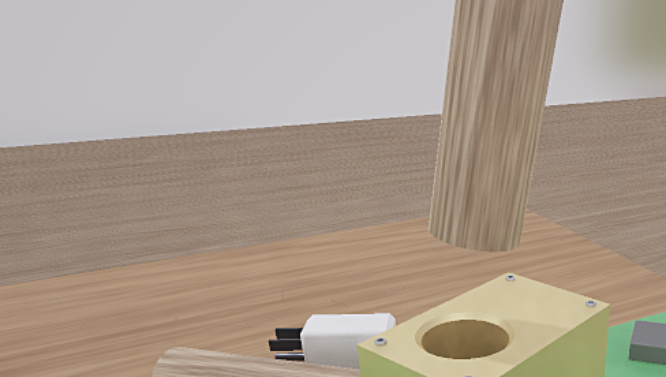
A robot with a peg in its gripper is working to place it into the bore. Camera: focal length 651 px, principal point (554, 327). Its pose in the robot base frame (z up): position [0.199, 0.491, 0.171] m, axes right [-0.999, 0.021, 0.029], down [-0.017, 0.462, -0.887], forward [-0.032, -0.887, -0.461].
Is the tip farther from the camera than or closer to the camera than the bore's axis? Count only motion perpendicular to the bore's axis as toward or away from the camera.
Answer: farther
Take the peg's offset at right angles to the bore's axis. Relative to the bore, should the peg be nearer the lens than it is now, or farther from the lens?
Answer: Nearer
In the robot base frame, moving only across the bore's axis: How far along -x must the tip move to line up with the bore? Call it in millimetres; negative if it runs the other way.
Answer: -3.9
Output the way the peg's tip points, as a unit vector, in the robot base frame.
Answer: [0.16, 0.03, -0.99]
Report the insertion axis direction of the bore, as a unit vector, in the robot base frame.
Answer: [0.00, 0.00, -1.00]
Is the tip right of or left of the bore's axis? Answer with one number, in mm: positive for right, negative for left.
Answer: +4.3
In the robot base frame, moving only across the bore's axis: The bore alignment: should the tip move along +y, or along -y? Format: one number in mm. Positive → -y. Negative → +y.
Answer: -3.4
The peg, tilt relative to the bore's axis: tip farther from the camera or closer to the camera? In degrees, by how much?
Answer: closer, 1 degree
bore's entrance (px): (465, 334)
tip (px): (474, 234)
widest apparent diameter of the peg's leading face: 92 px
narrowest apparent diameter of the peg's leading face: 29 px
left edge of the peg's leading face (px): (428, 228)
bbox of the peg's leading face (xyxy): [428, 219, 519, 251]
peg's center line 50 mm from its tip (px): (498, 75)
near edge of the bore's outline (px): (465, 356)
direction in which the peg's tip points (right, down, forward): [-0.19, 0.89, 0.42]
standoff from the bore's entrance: 35.2 mm
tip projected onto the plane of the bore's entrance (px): (477, 329)
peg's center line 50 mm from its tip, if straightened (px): (470, 72)
